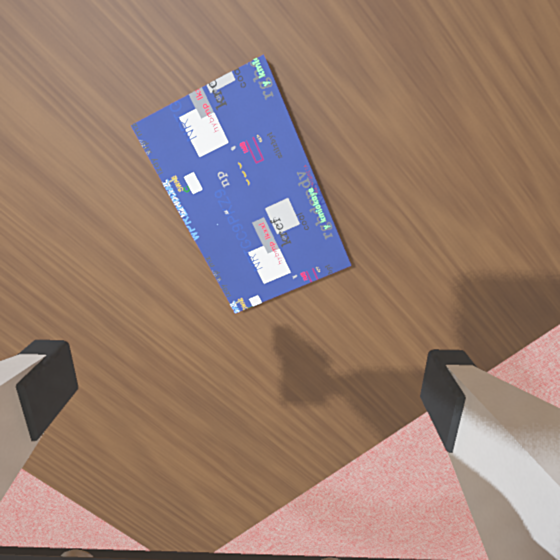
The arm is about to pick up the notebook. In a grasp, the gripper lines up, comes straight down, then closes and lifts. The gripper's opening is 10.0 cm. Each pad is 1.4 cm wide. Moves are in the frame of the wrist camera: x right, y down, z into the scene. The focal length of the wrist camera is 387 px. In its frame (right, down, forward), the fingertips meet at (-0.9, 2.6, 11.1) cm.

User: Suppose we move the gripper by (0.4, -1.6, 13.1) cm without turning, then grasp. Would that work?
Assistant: No.

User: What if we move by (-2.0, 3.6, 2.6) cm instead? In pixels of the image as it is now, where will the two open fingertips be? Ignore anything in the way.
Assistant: (55, 450) and (338, 458)

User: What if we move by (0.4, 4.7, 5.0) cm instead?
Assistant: (147, 452) and (387, 459)
